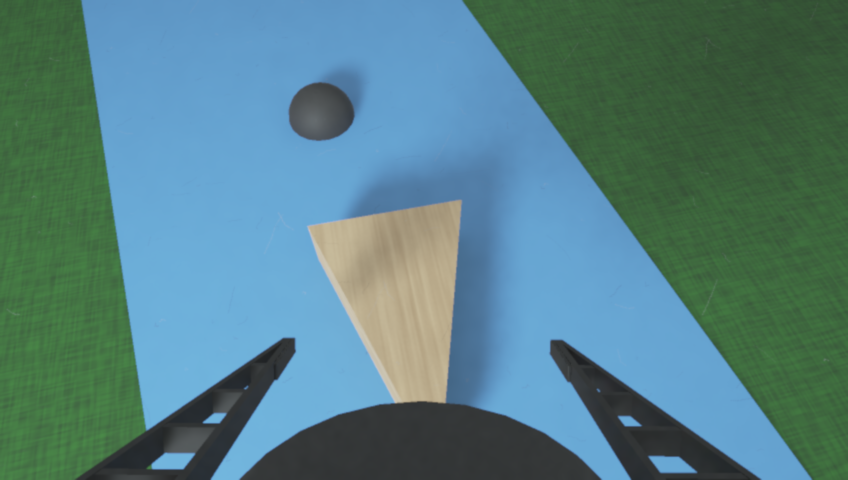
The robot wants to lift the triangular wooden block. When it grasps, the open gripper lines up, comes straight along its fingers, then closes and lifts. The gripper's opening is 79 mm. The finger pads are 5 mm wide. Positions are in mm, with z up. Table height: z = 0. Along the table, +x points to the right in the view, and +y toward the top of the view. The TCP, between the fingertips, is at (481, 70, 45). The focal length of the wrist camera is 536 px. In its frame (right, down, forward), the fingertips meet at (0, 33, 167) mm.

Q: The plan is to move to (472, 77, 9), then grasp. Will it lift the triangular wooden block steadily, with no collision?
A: Yes
